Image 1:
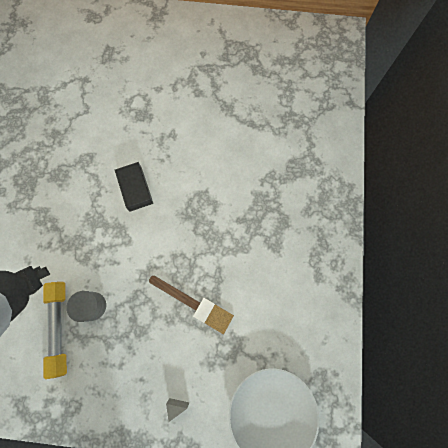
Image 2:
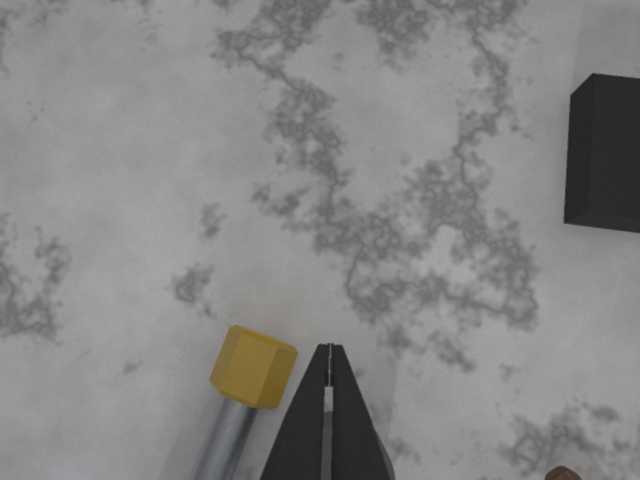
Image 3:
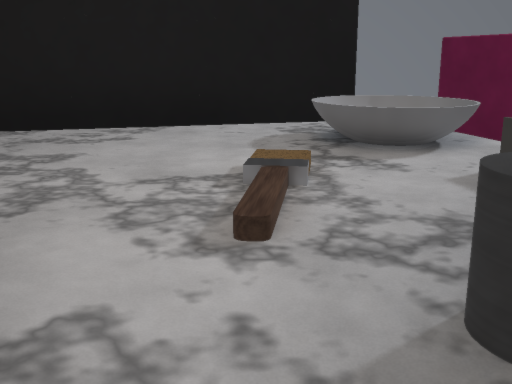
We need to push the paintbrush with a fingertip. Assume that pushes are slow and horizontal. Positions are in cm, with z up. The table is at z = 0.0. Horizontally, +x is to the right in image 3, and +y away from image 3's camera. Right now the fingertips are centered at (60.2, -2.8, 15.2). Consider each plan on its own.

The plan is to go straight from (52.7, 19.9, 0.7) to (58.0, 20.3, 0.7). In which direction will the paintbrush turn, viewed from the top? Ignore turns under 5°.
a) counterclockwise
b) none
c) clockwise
a

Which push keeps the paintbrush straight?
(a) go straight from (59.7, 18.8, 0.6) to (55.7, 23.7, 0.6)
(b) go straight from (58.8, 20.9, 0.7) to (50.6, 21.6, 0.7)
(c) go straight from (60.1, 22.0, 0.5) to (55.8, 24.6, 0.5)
(a)

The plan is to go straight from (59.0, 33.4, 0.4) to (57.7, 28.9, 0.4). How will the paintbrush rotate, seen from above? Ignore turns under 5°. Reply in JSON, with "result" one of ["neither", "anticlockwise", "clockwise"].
{"result": "neither"}

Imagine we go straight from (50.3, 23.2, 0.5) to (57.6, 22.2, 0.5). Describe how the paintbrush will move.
It slides, and turns counterclockwise by about 20° (seen from above).

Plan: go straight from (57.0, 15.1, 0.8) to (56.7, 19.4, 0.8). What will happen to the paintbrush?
It slides along with almost no turn.

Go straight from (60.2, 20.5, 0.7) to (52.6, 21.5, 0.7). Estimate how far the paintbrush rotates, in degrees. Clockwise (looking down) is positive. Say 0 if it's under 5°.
30

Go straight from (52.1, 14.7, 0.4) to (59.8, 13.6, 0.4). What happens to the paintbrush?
It slides, and turns counterclockwise by about 30° (seen from above).

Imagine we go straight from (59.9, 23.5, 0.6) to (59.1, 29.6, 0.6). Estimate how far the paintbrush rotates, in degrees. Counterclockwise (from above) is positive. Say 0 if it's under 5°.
0

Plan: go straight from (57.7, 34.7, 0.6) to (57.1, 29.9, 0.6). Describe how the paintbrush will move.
It slides along with almost no turn.
